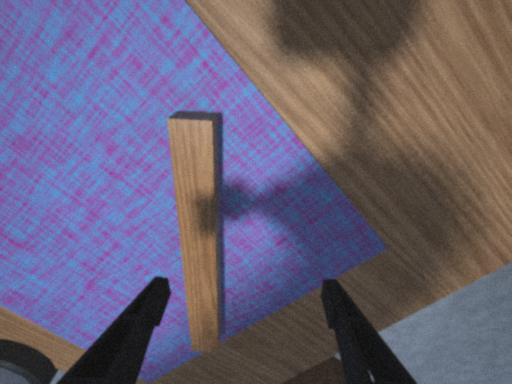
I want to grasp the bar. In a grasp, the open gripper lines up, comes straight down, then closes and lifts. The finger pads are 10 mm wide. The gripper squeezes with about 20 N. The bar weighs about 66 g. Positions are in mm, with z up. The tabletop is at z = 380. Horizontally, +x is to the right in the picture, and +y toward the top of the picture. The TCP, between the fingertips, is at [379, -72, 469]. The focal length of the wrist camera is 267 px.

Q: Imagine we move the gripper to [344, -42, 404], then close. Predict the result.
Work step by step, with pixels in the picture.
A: Open fingertips: [134, 161] and [244, 162]
Their height above the table: 24 mm
Way in: clear.
Between the pads: nothing. They close 3 mm short of it.
Answer: The fingers miss it, and close on air.
